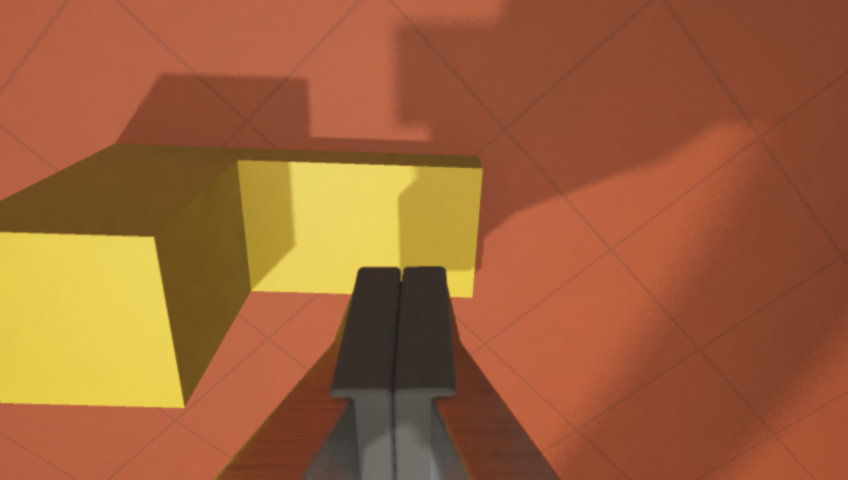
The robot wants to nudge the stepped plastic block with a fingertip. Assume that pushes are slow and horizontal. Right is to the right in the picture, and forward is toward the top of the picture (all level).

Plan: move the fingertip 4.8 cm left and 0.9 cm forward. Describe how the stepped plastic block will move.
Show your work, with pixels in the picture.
The push goes from [402, 309] to [187, 275].
In the picture, it goes mostly left.
The center of mass is at [206, 247]. Projected to the push's height, it's at [183, 274].
The push's line passes through the center of mass.
Pushing left, through the center of mass, slides it with almost no turn.
Answer: It slides along with almost no turn.

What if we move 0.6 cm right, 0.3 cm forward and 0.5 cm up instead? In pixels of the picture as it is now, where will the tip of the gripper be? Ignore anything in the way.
[430, 308]

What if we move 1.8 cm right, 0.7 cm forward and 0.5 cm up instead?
[484, 291]

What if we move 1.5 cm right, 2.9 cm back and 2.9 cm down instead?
[456, 342]

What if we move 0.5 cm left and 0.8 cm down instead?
[385, 290]
